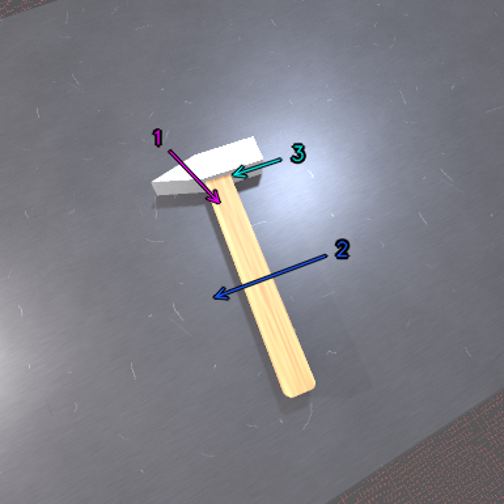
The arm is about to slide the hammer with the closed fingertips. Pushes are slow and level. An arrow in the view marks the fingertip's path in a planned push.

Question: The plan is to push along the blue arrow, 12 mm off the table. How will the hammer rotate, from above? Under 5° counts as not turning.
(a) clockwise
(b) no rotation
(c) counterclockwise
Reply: a
